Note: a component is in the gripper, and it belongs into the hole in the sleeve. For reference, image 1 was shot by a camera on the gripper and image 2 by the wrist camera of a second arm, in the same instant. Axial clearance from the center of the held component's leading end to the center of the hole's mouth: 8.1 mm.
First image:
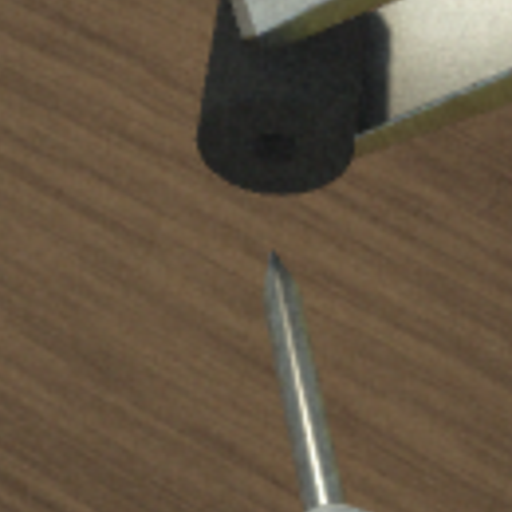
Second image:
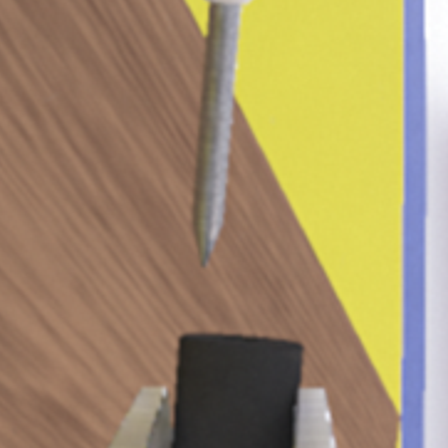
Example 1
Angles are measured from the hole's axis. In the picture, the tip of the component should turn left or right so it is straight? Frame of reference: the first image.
right

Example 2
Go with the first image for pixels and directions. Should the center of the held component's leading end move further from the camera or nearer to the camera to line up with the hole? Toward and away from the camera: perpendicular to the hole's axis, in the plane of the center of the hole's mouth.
Nearer

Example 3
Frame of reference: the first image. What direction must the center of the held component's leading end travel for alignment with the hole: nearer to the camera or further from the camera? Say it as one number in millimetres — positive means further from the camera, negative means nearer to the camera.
-5.3

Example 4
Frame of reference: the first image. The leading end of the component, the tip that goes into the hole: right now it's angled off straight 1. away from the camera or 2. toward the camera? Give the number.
1

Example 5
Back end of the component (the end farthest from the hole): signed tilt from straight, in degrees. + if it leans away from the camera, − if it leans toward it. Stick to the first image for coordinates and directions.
-8°

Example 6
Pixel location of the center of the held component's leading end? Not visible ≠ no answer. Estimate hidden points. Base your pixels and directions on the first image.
(272, 252)

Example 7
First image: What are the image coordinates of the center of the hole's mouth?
(274, 148)

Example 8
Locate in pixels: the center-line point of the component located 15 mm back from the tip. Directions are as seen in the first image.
(297, 373)

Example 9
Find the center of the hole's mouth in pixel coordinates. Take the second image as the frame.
(241, 339)

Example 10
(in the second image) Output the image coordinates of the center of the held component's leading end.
(203, 266)

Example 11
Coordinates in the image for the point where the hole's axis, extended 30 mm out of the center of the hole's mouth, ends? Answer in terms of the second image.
(261, 84)

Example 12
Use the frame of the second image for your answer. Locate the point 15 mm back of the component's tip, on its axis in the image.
(213, 142)

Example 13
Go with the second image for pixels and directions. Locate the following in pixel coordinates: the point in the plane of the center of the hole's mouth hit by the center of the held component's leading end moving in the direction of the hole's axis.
(198, 334)

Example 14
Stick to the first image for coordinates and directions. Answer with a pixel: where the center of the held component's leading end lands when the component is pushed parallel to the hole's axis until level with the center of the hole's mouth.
(280, 185)

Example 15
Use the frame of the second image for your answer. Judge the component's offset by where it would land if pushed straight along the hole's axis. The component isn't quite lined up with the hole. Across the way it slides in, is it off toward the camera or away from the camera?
away

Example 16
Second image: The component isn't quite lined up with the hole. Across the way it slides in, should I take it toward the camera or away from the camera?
toward
